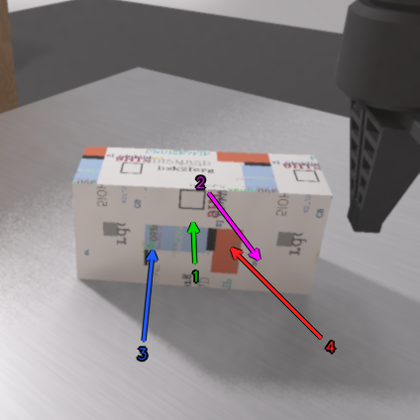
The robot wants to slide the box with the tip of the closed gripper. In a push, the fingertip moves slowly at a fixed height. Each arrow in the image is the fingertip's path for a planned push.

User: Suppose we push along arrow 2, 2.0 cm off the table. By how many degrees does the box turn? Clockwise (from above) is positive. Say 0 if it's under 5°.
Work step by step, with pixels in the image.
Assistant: The push goes from [209, 193] to [258, 258].
In the image, it goes mostly down.
The center of mass is at [194, 217]. Projected to the push's height, it's at [193, 232].
The push's line passes right of the center of mass.
Pushing down, right of the center of mass, turns it clockwise.
Answer: 45
